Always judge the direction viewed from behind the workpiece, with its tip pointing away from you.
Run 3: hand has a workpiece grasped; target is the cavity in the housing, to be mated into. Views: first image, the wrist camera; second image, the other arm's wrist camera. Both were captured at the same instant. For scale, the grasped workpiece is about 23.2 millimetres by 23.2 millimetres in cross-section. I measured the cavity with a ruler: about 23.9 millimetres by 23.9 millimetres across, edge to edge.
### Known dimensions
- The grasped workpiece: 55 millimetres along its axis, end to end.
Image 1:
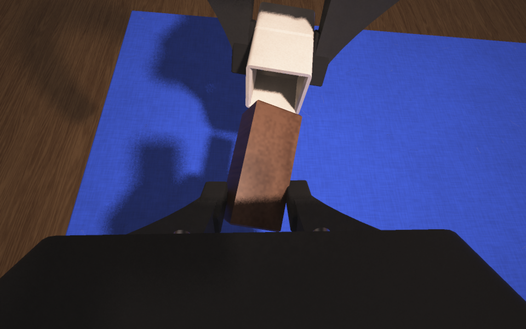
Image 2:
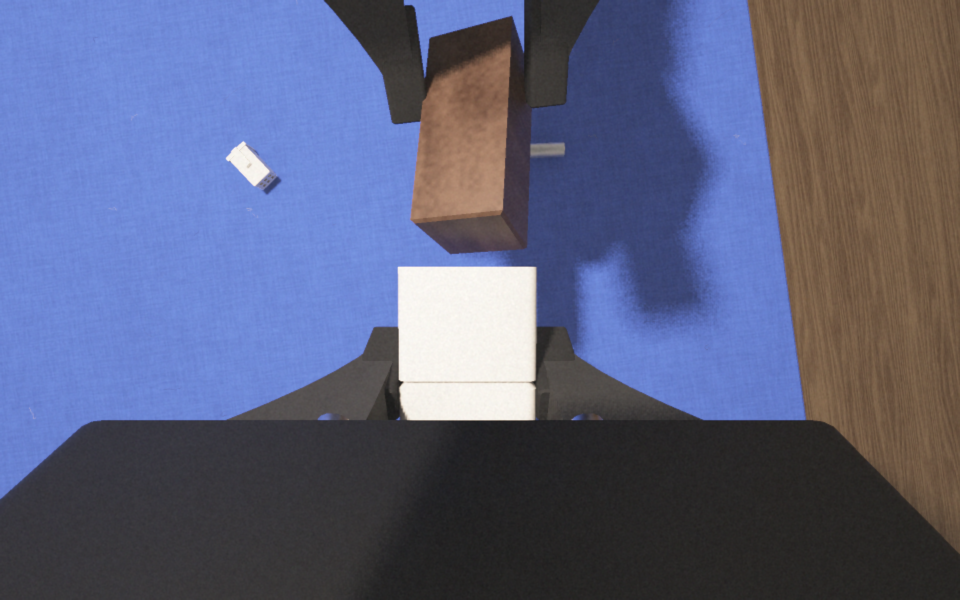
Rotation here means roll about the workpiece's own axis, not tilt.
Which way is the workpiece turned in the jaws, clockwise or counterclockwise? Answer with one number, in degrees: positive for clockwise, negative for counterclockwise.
22
